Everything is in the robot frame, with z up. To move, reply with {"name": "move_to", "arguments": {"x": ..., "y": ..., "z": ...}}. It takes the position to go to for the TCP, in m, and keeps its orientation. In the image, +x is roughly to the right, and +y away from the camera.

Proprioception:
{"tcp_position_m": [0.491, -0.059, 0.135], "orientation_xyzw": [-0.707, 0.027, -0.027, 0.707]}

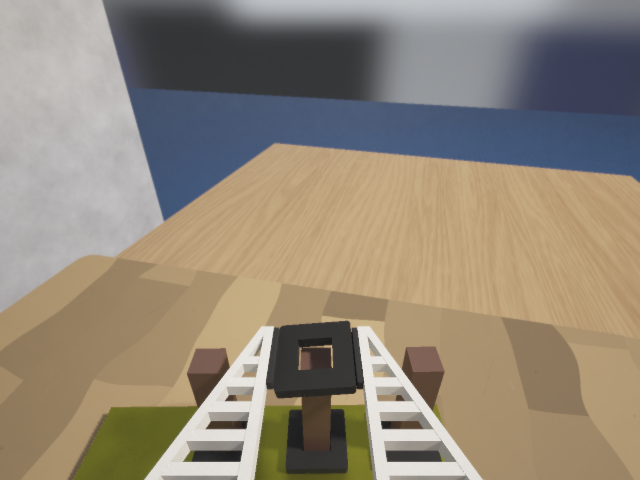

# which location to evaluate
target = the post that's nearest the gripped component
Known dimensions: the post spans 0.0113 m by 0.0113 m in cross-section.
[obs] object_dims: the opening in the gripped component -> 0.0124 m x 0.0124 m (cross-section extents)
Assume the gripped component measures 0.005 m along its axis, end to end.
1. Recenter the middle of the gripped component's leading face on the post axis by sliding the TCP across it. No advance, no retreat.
{"name": "move_to", "arguments": {"x": 0.491, "y": -0.056, "z": 0.135}}
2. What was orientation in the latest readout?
[-0.707, 0.027, -0.027, 0.707]
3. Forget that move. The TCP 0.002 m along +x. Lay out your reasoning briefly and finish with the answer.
Now at [0.491, -0.059, 0.135]
Move by [0.002, 0.000, 0.000]
x: 0.491 + 0.002 = 0.493
y: -0.059 + 0.000 = -0.059
z: 0.135 + 0.000 = 0.135
Answer: {"name": "move_to", "arguments": {"x": 0.493, "y": -0.059, "z": 0.135}}
